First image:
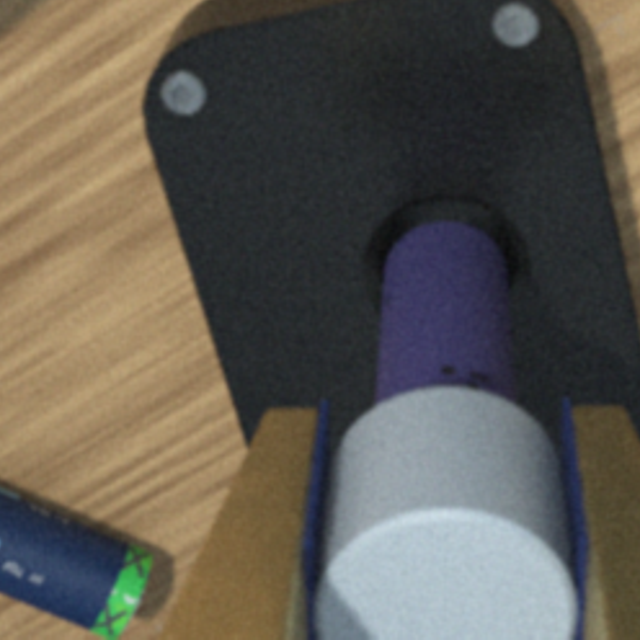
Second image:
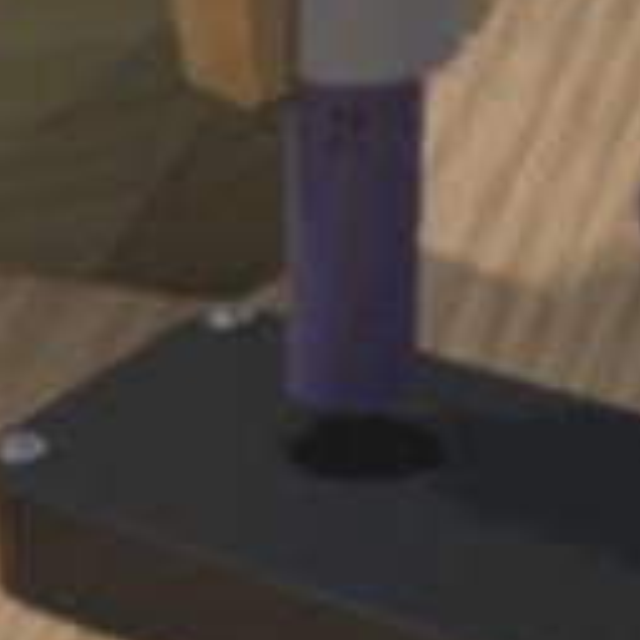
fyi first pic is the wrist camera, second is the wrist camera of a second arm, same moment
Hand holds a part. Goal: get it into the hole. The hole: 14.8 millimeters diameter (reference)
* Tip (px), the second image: (352, 383)
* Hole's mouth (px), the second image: (367, 436)
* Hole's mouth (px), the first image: (446, 270)
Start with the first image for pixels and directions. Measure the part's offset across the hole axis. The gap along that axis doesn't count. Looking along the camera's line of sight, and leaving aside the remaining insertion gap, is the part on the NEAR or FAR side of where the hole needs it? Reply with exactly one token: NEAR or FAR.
NEAR
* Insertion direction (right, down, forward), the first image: [-0.01, -0.34, 0.94]
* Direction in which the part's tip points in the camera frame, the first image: [-0.03, -0.35, 0.94]
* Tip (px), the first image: (445, 276)
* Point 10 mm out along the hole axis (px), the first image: (444, 321)
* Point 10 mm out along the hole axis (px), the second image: (367, 341)
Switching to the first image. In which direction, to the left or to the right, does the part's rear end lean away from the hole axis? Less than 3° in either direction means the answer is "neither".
neither
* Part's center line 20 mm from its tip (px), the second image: (355, 183)
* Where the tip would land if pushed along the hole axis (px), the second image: (352, 429)
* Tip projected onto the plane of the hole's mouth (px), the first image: (446, 252)
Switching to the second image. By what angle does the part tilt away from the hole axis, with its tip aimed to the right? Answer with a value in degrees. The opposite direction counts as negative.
-1
